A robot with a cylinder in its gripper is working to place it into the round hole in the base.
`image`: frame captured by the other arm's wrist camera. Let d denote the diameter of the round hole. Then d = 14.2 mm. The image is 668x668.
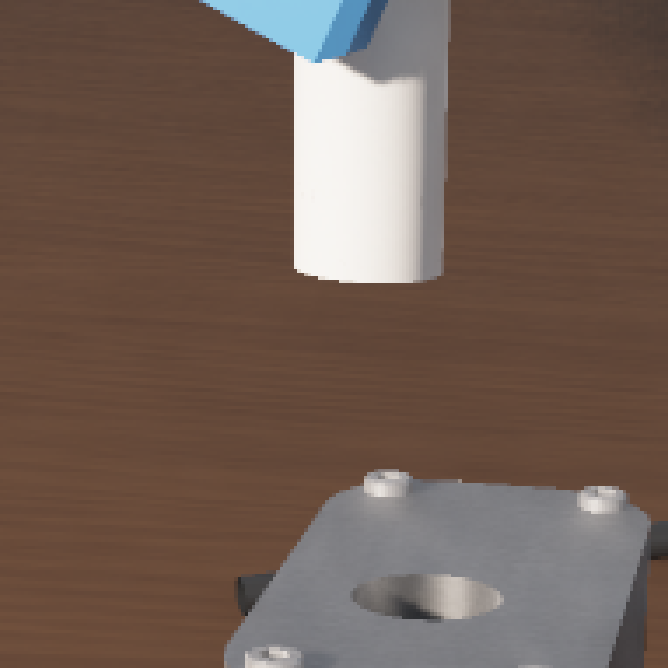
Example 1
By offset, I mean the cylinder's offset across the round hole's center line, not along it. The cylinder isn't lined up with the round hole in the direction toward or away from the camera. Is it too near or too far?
Too far
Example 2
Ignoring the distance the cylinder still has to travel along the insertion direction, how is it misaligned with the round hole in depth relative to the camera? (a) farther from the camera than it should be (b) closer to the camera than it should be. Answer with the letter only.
a
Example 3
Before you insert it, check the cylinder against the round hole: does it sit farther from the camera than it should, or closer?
Farther
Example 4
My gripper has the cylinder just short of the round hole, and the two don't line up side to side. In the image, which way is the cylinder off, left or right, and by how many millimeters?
Left, 5.6 mm
